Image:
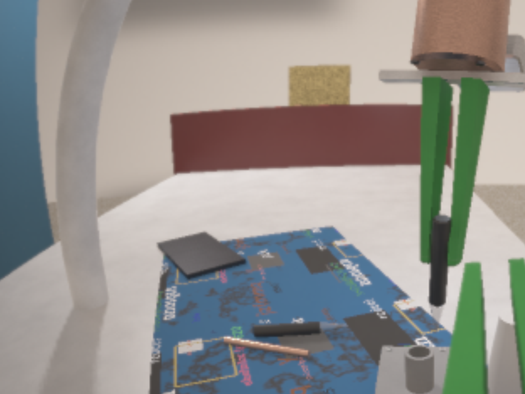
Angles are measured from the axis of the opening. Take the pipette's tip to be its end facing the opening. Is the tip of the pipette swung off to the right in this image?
No.

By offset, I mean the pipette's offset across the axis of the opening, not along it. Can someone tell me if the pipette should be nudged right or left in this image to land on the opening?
It should be nudged left.

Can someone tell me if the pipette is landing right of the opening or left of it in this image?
It's landing right of it.

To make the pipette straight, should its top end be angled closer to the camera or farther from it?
It should be angled farther from the camera.
